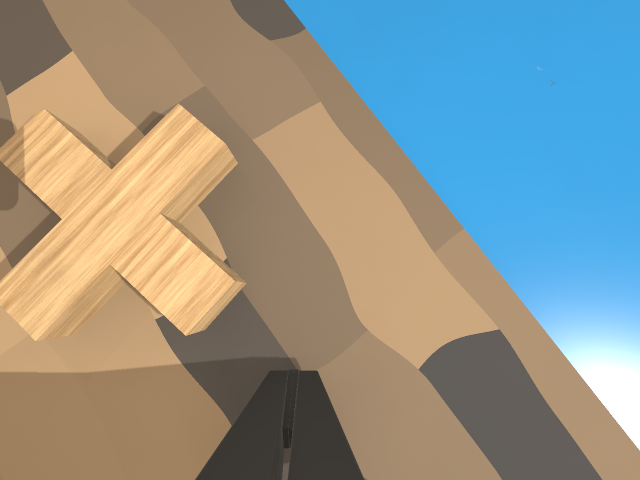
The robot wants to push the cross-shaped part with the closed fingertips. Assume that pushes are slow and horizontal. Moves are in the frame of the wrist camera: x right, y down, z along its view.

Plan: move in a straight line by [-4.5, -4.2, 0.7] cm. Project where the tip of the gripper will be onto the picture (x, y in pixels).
[182, 268]

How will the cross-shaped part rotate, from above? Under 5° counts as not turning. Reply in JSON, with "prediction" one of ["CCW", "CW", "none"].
{"prediction": "none"}

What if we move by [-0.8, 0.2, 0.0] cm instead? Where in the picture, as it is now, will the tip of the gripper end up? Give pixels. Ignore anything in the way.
[273, 384]

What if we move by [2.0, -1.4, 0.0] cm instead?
[345, 342]
